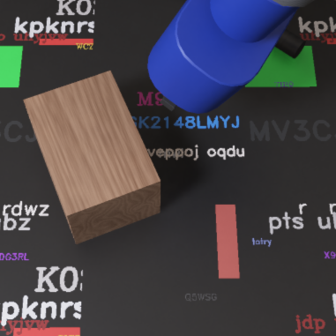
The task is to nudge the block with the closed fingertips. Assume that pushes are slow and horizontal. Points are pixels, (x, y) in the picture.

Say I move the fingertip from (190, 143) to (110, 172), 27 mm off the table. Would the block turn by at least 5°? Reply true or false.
true
